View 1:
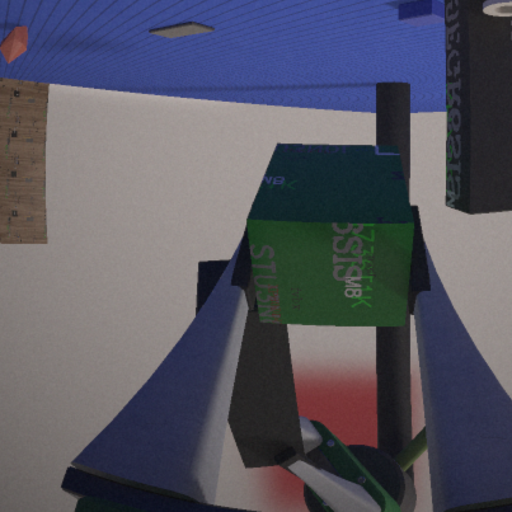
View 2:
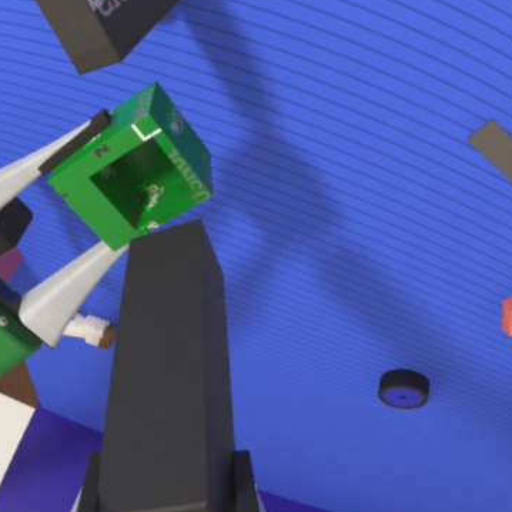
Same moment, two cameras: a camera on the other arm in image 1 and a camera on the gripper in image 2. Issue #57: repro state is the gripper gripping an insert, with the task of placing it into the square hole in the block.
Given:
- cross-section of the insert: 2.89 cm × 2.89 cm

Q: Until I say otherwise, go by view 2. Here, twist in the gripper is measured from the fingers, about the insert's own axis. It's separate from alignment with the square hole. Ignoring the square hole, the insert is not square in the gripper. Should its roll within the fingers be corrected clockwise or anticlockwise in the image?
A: Clockwise
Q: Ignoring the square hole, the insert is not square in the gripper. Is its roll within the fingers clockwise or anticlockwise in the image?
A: Anticlockwise
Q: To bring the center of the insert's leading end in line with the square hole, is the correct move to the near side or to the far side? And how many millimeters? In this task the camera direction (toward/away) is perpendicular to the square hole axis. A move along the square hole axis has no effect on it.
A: near side, 27 mm
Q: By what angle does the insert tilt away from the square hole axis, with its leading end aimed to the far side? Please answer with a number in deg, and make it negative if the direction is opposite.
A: 0
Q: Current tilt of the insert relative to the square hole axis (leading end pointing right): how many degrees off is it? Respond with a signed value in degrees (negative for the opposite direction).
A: 0
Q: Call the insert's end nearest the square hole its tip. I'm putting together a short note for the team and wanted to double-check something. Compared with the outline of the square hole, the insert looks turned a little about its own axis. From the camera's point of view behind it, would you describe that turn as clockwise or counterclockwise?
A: Clockwise
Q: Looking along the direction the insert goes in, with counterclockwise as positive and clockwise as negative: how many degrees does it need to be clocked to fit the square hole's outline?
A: 14°
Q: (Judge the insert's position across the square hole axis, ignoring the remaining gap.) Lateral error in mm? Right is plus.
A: 16 mm
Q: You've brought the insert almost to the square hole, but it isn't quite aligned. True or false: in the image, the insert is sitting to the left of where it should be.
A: False
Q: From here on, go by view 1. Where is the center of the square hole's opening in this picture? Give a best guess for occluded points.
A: (329, 265)
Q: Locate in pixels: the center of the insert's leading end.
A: (238, 282)
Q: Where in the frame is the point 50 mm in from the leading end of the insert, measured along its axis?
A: (254, 370)
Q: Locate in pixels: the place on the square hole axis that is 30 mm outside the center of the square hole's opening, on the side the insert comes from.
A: (331, 325)
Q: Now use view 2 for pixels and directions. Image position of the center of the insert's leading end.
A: (178, 255)
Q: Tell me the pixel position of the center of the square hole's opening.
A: (143, 186)
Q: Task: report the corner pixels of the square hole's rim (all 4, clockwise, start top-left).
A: (88, 177), (152, 136), (198, 195), (136, 230)
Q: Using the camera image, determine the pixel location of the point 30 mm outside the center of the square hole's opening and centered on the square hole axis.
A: (135, 232)
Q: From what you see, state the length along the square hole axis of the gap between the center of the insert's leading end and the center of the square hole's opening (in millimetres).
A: 6 mm
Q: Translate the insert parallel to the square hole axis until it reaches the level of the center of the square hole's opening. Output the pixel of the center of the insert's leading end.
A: (178, 246)
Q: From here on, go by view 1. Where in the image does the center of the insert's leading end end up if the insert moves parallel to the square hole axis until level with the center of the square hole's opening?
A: (236, 269)
